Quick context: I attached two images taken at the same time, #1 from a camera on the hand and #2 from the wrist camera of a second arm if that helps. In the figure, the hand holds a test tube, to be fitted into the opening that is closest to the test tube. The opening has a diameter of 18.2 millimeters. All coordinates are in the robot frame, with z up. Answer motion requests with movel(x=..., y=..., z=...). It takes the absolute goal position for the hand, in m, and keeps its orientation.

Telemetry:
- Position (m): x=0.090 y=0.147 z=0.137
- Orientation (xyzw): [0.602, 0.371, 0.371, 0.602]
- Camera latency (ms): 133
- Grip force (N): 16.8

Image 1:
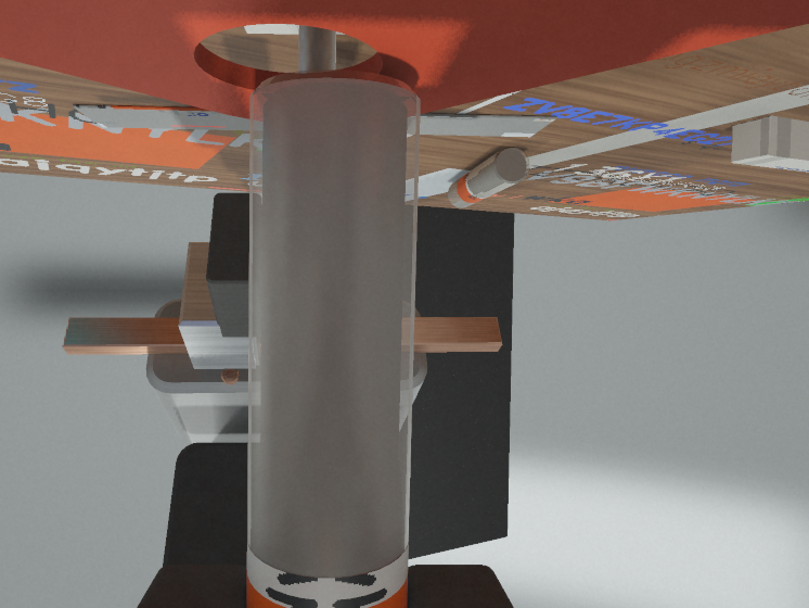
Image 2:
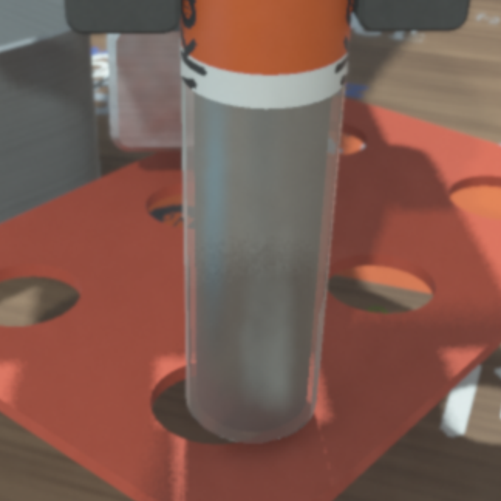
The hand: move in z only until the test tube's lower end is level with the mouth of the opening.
movel(x=0.090, y=0.147, z=0.135)

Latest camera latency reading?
133 ms
